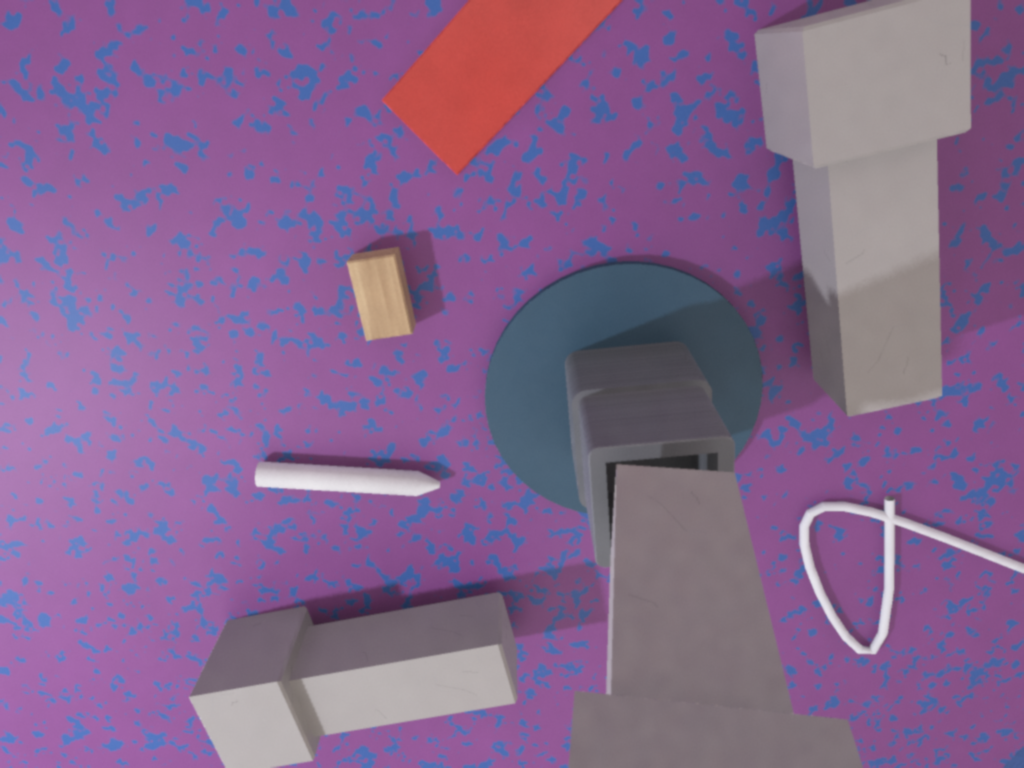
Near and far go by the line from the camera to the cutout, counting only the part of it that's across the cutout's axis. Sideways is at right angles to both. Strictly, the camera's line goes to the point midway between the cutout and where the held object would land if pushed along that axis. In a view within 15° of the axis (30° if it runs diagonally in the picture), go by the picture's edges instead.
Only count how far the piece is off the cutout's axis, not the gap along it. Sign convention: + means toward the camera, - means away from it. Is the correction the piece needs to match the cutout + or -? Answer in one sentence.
The correction is -.

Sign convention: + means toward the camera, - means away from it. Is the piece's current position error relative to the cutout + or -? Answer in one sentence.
The error is +.

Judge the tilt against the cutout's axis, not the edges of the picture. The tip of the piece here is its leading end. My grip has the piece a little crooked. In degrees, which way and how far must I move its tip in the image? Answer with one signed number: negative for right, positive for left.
8°

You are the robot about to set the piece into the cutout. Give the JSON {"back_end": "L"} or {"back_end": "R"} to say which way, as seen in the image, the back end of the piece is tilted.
{"back_end": "L"}

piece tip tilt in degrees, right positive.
8

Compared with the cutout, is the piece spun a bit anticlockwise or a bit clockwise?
clockwise

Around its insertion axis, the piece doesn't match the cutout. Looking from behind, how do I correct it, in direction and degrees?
Counter-clockwise by 6°
